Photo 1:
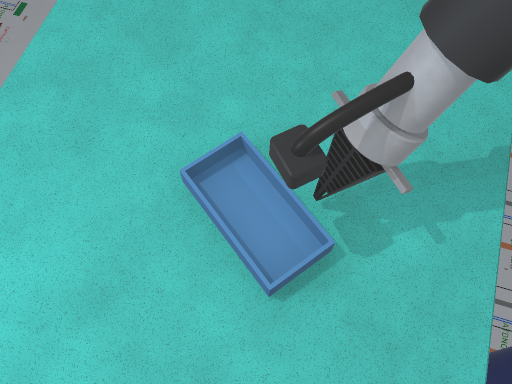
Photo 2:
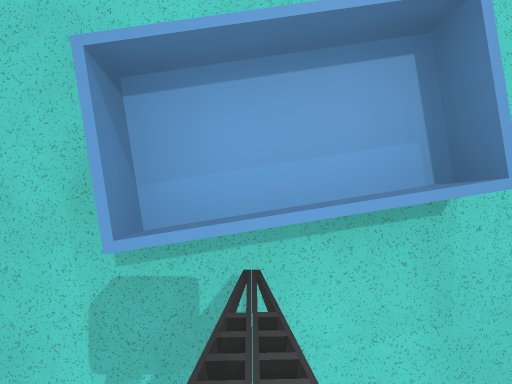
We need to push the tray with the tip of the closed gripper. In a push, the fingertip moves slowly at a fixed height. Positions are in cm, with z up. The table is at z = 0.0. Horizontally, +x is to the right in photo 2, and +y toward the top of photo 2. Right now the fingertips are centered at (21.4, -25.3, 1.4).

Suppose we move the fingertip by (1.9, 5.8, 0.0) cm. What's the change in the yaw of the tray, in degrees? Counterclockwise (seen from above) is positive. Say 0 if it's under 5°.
0
